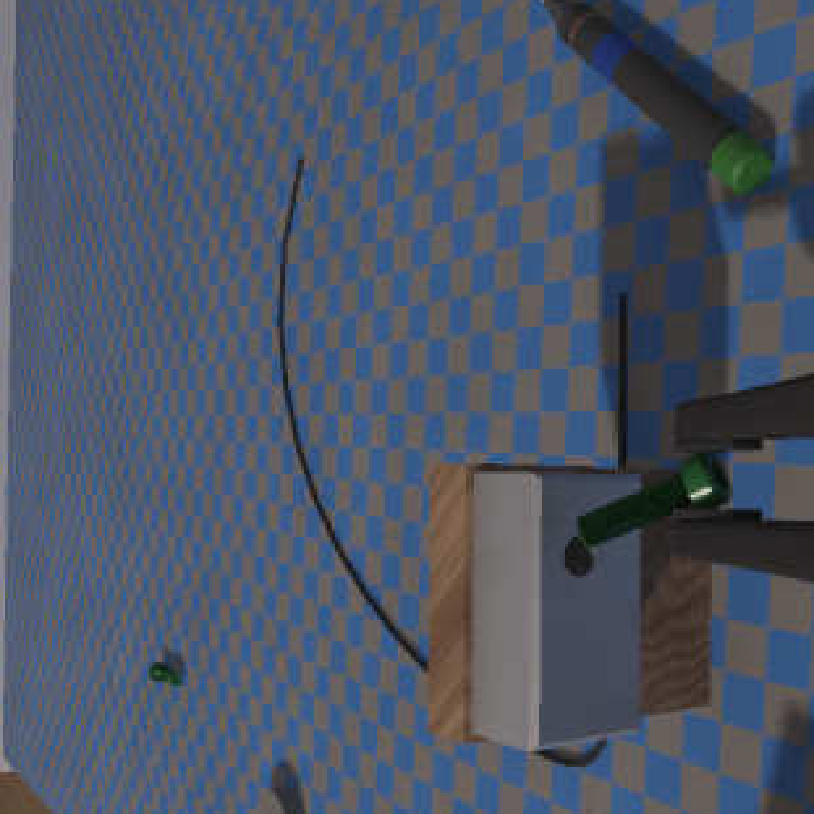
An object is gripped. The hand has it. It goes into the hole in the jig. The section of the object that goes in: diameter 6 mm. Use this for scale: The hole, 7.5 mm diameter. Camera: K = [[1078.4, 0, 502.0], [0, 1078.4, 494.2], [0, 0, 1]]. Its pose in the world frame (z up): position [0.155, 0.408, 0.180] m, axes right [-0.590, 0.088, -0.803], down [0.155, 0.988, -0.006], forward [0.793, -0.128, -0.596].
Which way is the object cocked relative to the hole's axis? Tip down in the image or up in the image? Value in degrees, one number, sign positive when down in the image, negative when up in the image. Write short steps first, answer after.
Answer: Tip at [585, 532]
20 mm back along its center line: [686, 489]
If it were straight, that would be at [669, 536]
The difference has a component of 49.4 px up in the image
At about 6.24 px/mm, that's 49.4 / 6.24 = 7.9 mm
Its rear end leans asin(7.9 / 20) = 23° that way, so its tip points down in the image
So: 23

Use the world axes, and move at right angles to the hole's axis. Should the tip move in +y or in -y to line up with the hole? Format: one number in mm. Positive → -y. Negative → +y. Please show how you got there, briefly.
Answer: Move down in the image ≈ 4.2 mm, along [0.16, 0.98, 0.07]
Move away from the camera ≈ 3.5 mm, along [0.01, 0.07, -1.00]
y: 4.2 × 0.98 + 3.5 × 0.07 = 4.4 mm
So: -4.4

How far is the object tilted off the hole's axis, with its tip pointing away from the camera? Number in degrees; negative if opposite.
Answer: -19

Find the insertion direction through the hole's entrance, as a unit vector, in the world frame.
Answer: [0.99, -0.16, 0.00]

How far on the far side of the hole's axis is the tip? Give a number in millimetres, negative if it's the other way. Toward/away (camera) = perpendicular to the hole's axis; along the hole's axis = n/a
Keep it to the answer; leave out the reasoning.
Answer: -3.5

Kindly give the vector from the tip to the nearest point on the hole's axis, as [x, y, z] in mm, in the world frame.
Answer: [0.7, 4.4, -3.2]
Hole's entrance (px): [579, 556]
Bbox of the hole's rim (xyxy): [563, 535, 595, 577]
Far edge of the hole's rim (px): [595, 557]
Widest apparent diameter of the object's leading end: 33 px
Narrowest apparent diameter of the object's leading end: 15 px
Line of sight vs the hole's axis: 41°
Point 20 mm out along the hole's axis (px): [660, 562]
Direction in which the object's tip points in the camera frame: [-0.78, 0.37, 0.50]
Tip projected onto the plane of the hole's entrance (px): [566, 531]
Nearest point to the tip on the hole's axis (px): [599, 557]
